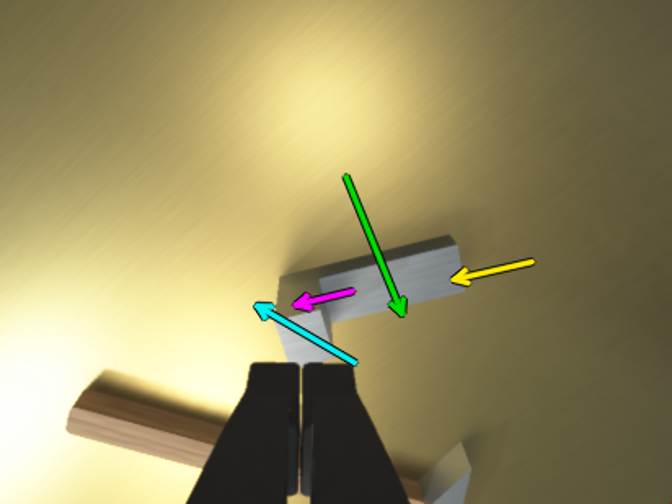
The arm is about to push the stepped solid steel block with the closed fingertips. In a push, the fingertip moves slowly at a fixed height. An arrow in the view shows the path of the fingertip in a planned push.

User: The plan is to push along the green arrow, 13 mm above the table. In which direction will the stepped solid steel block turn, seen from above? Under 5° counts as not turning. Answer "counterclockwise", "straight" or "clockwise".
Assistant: clockwise
